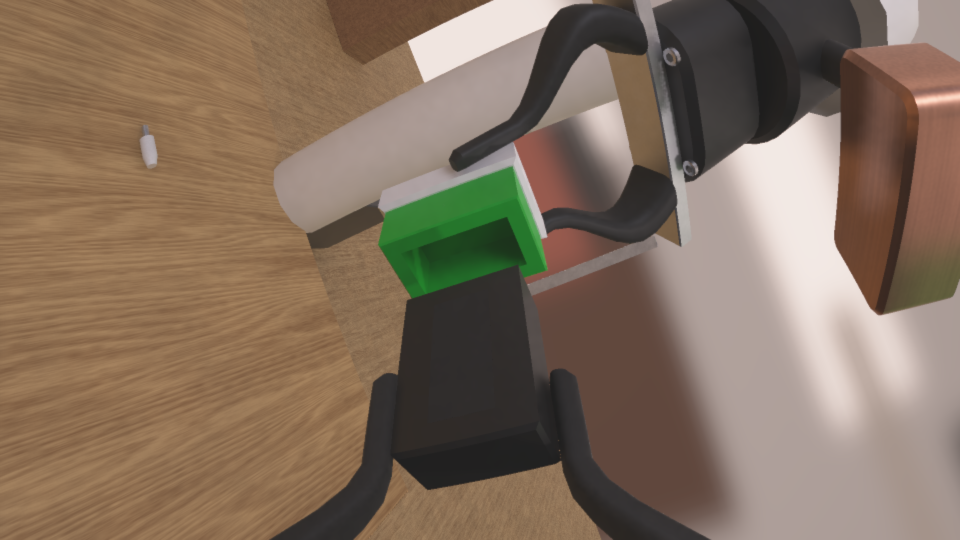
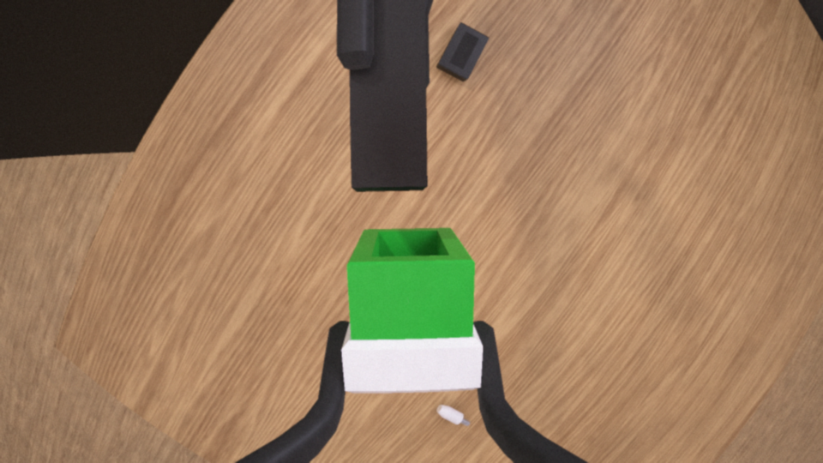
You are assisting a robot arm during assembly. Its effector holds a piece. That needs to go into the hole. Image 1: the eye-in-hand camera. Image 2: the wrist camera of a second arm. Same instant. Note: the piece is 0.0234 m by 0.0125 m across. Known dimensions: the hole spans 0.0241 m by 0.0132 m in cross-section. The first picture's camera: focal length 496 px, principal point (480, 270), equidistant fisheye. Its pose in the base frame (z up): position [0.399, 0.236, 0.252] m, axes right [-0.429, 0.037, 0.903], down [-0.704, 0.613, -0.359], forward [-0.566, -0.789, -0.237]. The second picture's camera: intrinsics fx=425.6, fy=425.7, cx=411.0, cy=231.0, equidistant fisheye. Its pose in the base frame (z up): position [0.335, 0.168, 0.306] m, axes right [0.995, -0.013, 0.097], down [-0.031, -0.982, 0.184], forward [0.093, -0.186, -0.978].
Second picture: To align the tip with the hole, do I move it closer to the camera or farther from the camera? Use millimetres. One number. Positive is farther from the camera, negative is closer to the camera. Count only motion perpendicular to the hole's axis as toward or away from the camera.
0.4

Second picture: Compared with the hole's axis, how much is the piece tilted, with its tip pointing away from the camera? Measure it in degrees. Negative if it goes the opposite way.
0

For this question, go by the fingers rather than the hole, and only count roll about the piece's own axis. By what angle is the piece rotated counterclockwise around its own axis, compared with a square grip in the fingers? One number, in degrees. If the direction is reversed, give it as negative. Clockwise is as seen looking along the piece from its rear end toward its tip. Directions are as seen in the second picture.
21

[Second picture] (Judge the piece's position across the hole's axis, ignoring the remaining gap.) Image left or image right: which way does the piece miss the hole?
Image left

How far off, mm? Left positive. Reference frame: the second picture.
3.3 mm
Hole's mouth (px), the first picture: (464, 258)
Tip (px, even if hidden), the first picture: (472, 302)
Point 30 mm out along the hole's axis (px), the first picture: (465, 364)
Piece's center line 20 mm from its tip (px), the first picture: (474, 379)
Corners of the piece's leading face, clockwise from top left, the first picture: (412, 299), (515, 266), (532, 305), (435, 334)
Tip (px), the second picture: (391, 186)
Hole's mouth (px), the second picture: (408, 241)
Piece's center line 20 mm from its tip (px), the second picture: (389, 82)
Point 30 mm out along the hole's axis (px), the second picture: (406, 87)
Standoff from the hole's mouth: 10.9 mm
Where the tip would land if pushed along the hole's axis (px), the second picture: (392, 242)
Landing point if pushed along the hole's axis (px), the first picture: (471, 269)

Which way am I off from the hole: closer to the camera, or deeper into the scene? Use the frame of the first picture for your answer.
Deeper into the scene.
